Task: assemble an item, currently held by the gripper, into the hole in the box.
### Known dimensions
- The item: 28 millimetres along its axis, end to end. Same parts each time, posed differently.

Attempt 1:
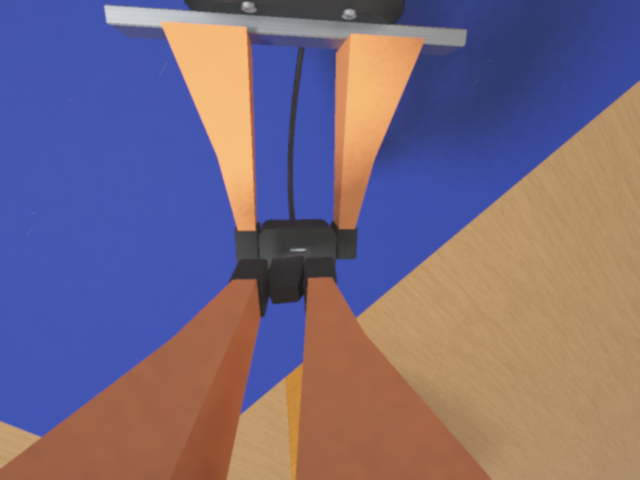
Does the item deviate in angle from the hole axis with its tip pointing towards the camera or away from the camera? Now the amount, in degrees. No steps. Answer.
7° towards
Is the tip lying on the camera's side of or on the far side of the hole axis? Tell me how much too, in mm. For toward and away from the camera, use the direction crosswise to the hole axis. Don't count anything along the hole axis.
1.0 mm to the camera's side
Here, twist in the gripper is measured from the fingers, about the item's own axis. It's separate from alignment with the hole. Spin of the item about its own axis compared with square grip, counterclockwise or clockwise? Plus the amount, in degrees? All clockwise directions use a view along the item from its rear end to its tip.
5° counterclockwise
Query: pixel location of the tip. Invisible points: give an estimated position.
(290, 258)
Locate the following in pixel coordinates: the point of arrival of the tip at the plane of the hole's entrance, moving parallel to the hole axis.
(289, 250)

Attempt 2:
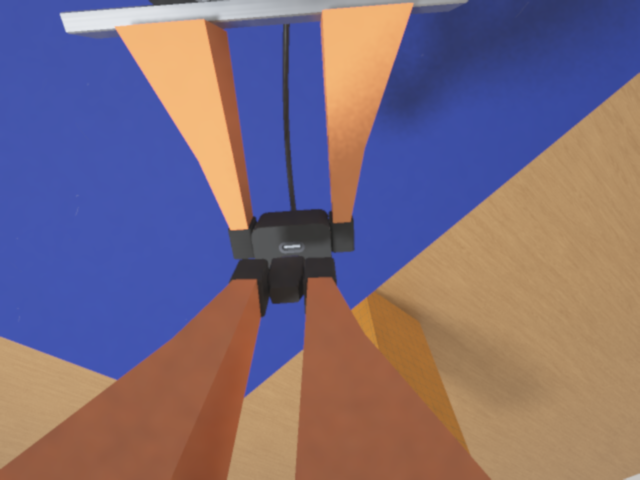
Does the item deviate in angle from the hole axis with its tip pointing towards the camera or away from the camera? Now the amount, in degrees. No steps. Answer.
0°
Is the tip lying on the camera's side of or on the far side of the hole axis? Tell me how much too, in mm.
0.2 mm to the far side
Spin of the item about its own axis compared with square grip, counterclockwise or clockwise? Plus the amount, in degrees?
3° counterclockwise
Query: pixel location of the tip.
(290, 257)
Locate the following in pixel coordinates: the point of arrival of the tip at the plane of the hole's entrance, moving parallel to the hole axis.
(291, 247)

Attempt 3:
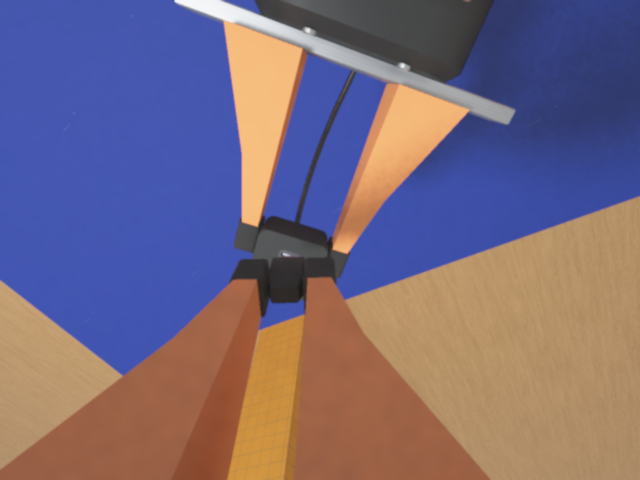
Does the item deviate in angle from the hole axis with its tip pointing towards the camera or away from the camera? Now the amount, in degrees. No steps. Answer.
0°
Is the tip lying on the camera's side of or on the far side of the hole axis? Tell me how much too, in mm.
9.5 mm to the camera's side
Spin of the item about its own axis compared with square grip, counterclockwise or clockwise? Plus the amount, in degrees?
0°
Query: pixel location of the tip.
(290, 258)
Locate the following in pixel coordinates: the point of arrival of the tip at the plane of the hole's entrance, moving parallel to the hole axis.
(294, 238)

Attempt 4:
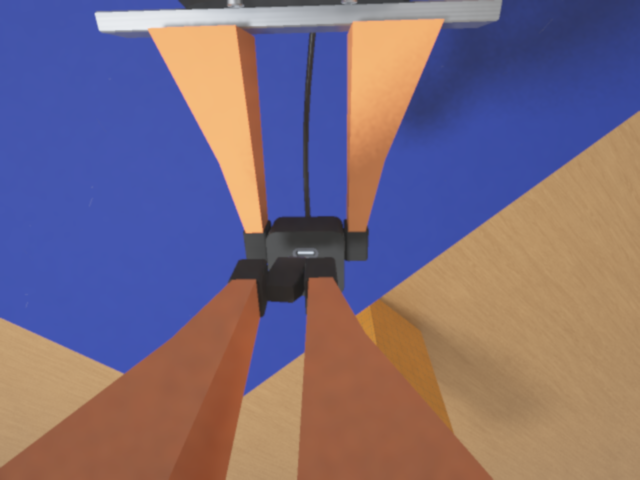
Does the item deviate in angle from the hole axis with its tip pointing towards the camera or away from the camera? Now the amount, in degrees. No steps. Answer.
0°
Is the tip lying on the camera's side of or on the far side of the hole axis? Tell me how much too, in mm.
1.4 mm to the camera's side
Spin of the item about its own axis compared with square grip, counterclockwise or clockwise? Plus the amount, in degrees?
0°
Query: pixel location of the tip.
(297, 259)
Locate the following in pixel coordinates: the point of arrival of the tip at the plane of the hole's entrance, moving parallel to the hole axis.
(299, 249)
